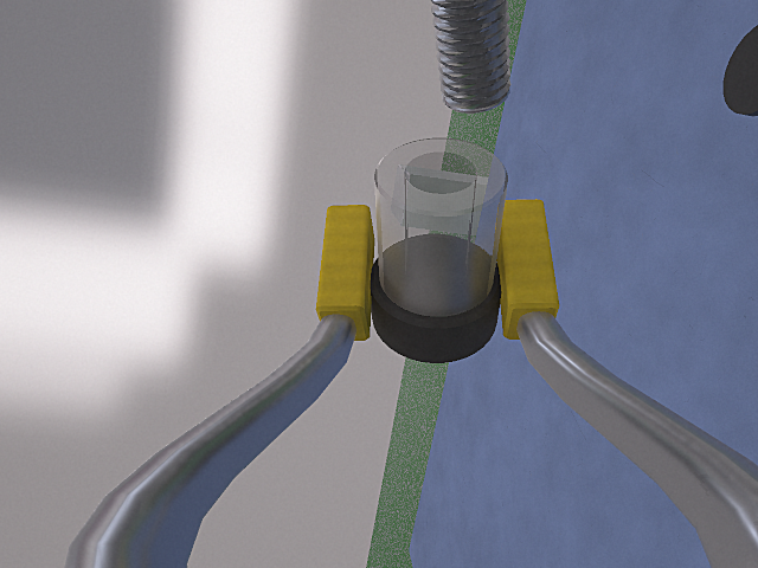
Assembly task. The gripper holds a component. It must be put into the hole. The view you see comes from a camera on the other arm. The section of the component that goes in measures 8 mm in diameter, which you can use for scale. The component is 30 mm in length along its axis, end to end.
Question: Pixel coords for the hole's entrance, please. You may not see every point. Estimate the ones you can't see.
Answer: [440, 172]
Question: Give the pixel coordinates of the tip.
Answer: [476, 95]
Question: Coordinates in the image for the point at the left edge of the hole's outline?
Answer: [404, 170]
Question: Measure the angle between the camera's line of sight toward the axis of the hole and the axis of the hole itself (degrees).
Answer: 55°
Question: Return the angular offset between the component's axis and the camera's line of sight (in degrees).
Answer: 59°
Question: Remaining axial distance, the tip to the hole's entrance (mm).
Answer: 10 mm
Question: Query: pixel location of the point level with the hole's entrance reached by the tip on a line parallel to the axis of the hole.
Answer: [469, 167]
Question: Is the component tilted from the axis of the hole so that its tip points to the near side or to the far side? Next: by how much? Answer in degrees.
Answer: far side, 4°
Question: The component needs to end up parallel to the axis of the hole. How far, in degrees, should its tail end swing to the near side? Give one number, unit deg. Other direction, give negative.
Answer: -4
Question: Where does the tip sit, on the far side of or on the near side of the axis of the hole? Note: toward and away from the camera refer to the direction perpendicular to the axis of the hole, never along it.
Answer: far side
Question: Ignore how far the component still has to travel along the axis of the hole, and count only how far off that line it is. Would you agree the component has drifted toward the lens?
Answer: No
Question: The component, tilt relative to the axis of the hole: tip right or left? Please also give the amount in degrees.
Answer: right, 8°
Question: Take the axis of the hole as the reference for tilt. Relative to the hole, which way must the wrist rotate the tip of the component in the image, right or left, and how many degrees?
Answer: Left, 8 degrees
